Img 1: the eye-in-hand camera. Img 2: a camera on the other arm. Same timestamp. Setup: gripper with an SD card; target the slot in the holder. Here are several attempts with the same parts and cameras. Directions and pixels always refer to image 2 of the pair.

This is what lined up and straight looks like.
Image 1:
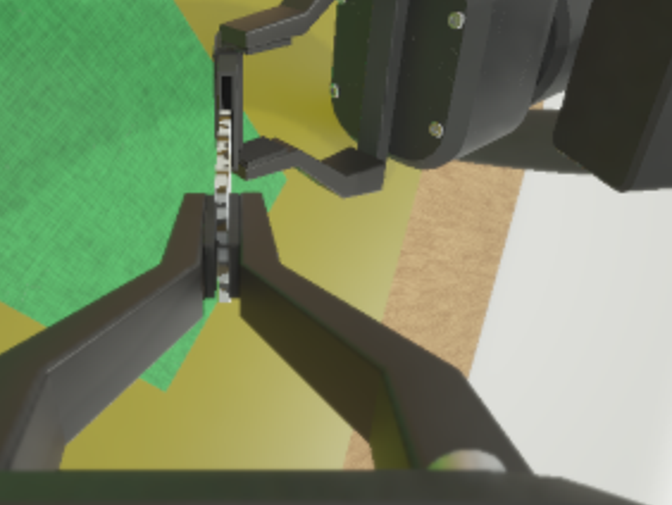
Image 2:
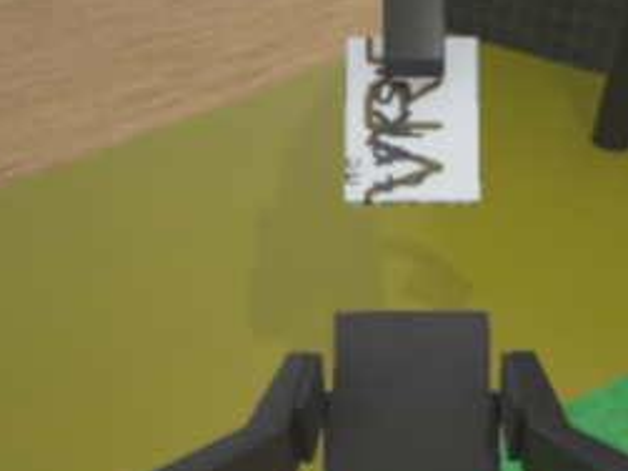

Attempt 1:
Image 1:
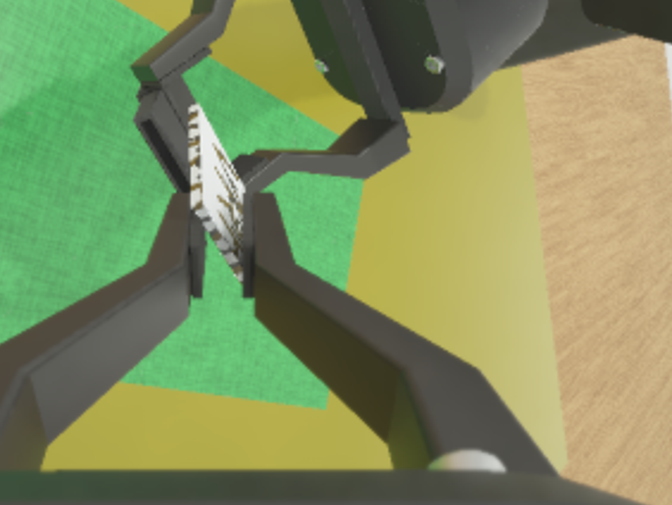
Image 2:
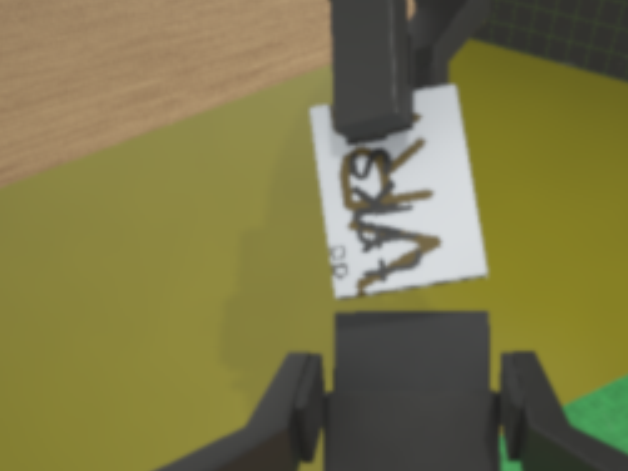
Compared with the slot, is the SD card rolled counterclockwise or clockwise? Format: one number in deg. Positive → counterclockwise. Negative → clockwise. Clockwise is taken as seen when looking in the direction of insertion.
-2

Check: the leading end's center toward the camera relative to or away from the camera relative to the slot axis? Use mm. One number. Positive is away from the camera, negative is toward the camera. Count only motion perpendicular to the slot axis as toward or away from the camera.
-11.5

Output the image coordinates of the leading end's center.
[411, 287]

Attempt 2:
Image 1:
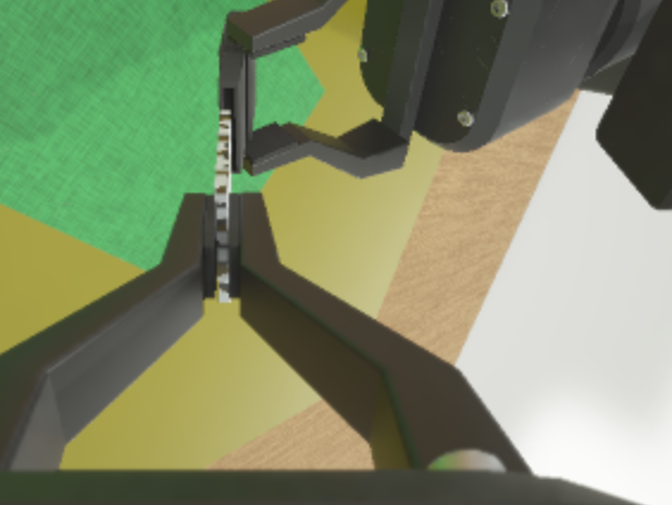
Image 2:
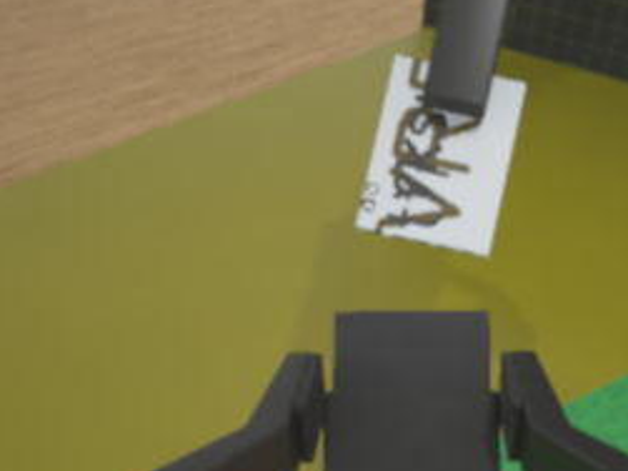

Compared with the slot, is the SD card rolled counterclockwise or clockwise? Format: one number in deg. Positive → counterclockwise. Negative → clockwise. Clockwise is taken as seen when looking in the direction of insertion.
0

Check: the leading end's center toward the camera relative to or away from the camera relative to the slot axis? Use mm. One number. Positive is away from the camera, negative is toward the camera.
-0.6

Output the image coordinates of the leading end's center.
[422, 242]

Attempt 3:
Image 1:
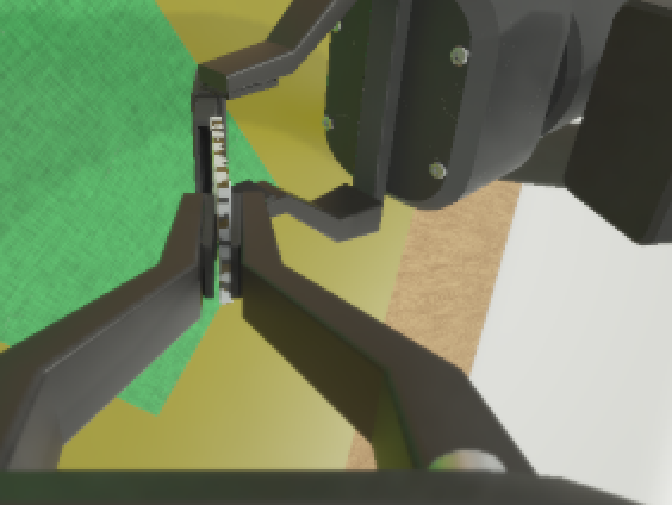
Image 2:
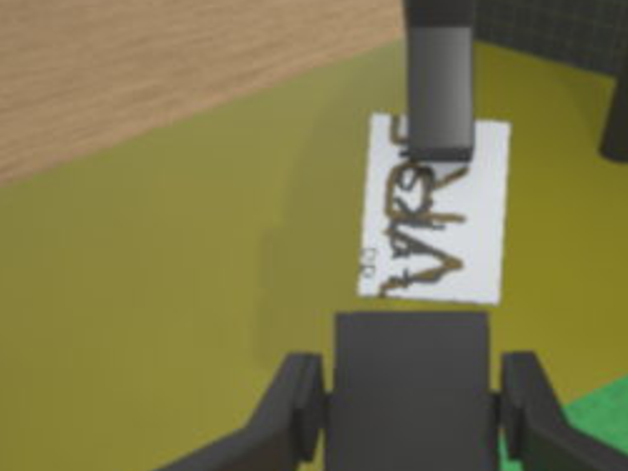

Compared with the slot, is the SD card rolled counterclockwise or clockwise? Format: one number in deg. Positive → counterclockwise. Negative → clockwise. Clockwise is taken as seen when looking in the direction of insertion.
0

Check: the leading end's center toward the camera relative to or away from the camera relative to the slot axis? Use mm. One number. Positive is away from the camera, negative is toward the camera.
-2.7

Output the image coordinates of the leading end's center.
[428, 300]

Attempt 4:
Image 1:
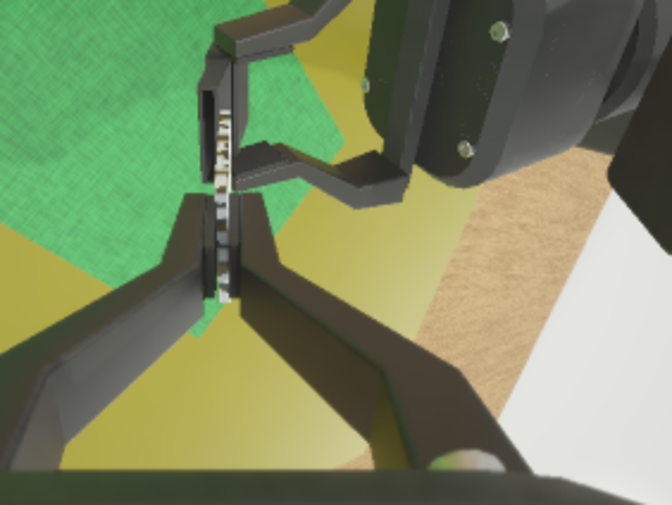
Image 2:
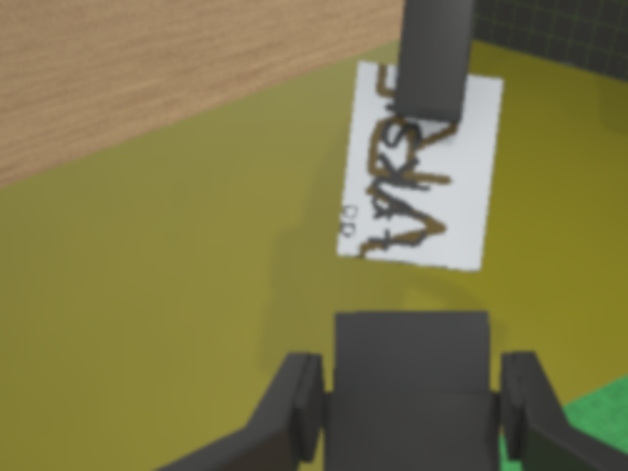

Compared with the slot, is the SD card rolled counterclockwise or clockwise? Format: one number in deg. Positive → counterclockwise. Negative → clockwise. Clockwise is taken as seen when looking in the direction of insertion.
1

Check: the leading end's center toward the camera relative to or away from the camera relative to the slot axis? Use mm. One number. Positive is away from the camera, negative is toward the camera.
-5.4

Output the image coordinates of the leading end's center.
[408, 263]
